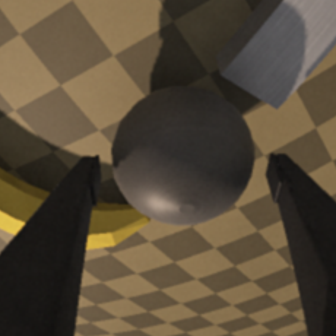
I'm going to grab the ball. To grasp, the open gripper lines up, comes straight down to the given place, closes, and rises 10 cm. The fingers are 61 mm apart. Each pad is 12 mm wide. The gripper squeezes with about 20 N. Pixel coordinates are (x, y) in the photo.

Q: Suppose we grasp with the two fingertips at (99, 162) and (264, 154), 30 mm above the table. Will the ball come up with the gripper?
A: Yes.
